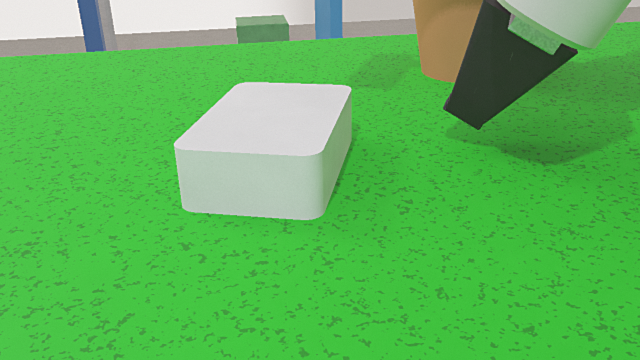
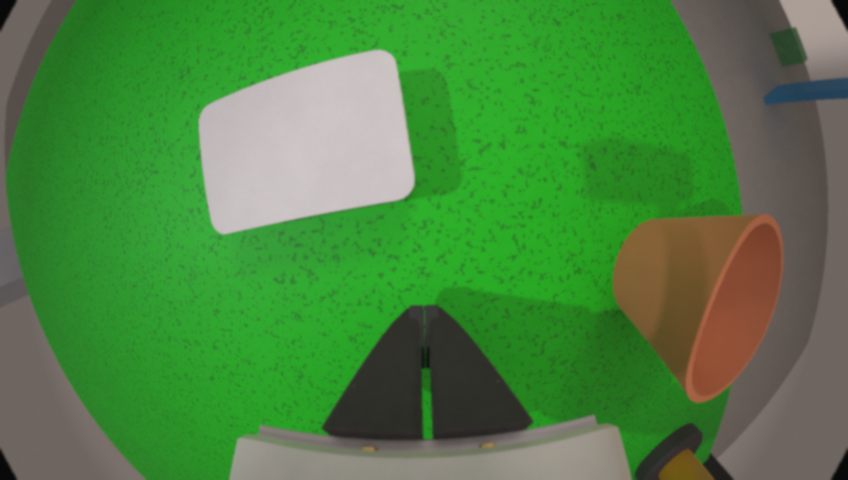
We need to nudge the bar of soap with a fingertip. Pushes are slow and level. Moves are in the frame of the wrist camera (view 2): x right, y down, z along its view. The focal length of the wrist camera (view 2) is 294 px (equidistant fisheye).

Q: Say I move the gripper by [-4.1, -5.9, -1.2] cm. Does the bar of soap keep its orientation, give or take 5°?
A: Yes.
